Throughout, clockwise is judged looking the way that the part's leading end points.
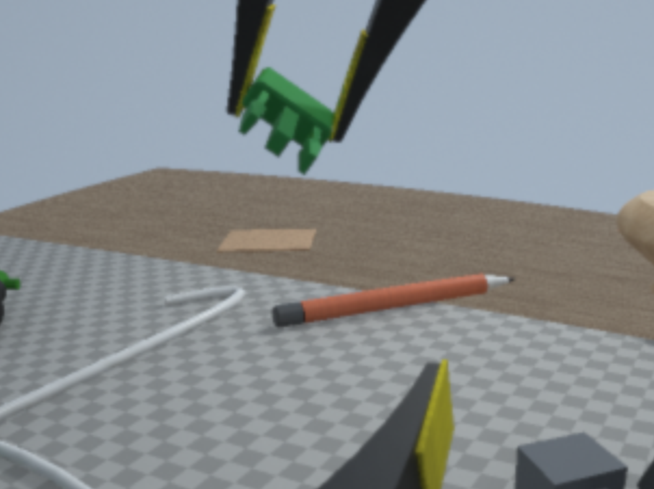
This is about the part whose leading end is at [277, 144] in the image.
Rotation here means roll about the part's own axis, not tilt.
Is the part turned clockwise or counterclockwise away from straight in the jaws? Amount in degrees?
19.6° counterclockwise
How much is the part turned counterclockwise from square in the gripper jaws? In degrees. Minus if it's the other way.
19.6
